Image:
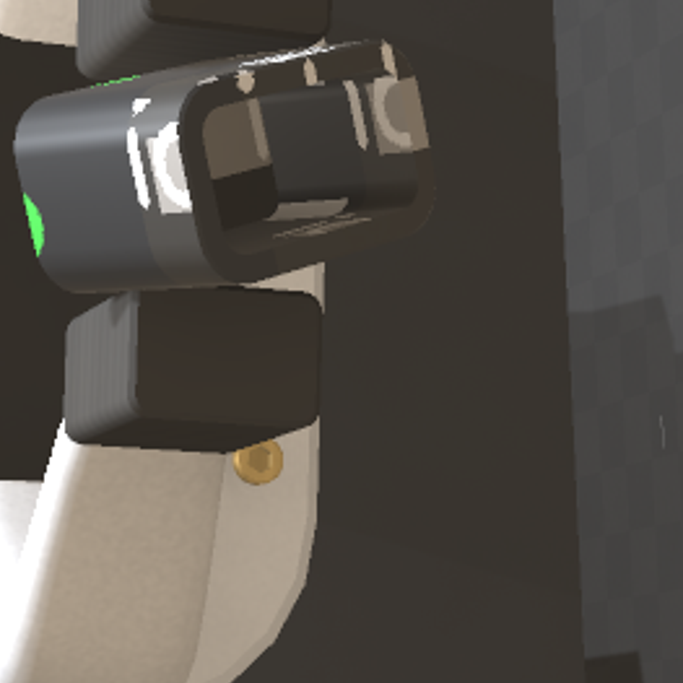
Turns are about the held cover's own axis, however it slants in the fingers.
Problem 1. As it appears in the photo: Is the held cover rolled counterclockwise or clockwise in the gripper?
Counterclockwise
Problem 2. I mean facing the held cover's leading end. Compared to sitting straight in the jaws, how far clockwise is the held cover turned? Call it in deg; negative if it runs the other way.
-21
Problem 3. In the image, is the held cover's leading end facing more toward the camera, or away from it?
Toward
